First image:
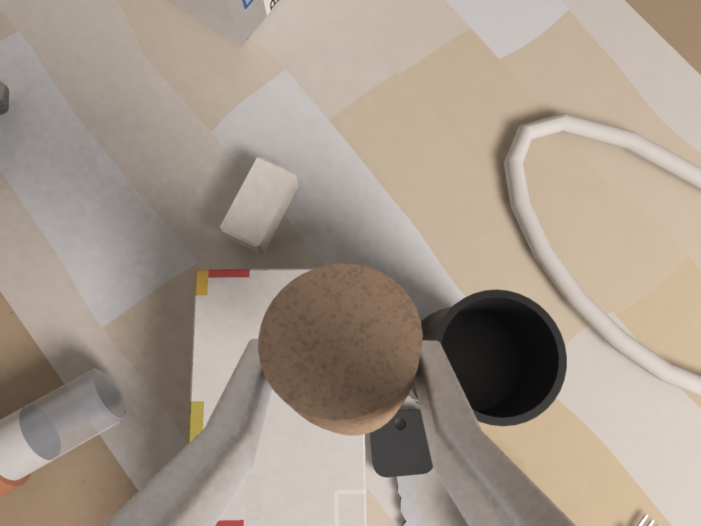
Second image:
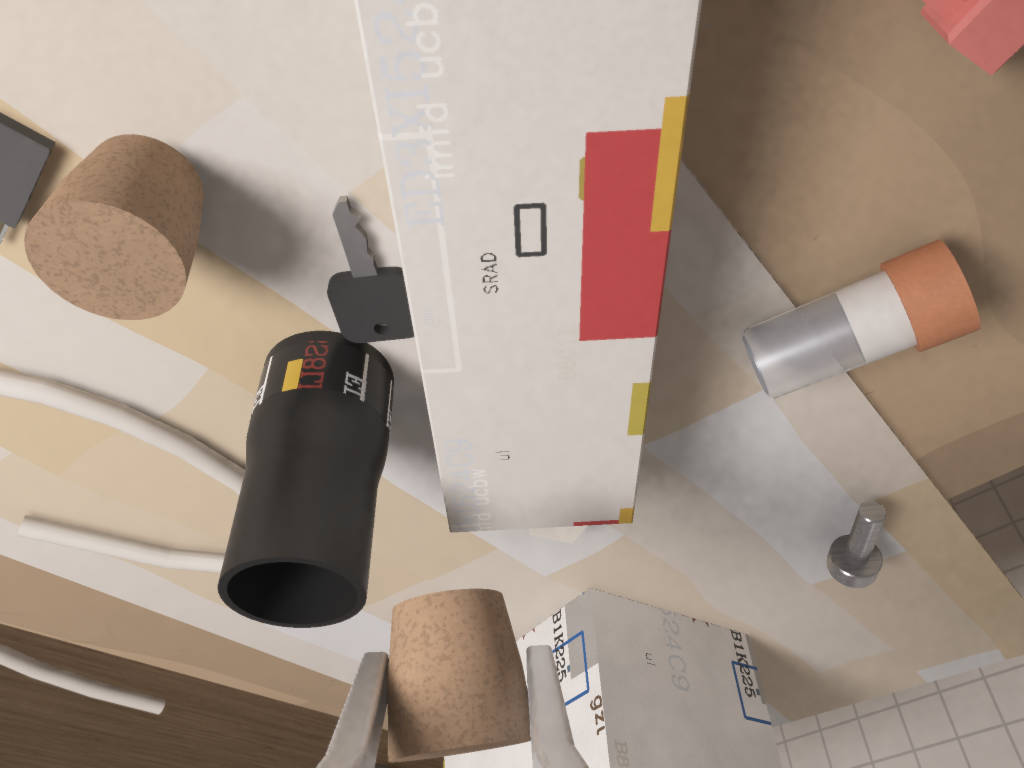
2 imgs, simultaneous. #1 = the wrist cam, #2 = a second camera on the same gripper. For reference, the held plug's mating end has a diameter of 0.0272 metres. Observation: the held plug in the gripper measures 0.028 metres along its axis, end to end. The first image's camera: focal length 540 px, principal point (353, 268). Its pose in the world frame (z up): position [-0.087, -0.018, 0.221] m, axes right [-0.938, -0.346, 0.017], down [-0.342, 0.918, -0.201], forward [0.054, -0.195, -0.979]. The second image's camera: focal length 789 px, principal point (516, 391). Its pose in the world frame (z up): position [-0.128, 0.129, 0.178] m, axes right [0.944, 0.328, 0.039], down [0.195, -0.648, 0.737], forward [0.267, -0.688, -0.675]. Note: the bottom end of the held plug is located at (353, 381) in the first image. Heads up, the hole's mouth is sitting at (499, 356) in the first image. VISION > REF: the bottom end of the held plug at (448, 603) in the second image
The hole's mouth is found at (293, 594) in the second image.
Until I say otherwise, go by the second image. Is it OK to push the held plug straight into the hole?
Not yet. Tilt the held plug's tail end 9° to the left and 15° nearer to the camera, pivoting on its leading end. Move the held plug 32.8 mm to the left and 12.7 mm further from the camera. Then push it straight in.
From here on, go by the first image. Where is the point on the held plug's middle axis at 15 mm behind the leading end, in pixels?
(346, 360)
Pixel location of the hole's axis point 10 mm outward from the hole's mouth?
(512, 354)
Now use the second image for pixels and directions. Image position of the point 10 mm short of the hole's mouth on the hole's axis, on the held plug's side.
(286, 638)
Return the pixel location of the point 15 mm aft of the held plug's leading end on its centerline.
(456, 678)
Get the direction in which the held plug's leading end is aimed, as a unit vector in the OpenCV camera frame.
[-0.14, -0.89, 0.44]
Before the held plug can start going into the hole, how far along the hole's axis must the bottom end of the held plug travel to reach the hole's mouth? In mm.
6.7 mm
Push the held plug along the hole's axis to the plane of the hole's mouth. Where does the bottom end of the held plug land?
(448, 574)
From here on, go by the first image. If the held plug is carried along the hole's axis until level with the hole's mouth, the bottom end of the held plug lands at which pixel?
(352, 381)
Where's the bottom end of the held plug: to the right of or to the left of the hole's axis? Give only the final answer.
left
